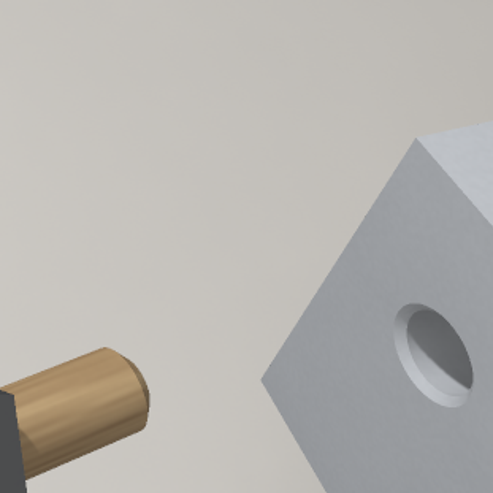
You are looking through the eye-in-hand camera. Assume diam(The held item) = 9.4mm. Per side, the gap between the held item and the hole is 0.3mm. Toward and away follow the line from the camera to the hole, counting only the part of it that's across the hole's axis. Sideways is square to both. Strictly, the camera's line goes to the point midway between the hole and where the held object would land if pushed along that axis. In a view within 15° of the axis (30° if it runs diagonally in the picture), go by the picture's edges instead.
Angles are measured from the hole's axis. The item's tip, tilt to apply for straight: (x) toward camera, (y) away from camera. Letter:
x

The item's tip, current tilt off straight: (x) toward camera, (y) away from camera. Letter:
y

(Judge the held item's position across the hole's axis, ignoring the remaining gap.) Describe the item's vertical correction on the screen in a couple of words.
Move it down

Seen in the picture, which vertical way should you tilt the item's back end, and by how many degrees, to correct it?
Up, 7°

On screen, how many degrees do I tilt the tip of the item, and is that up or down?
7°, down
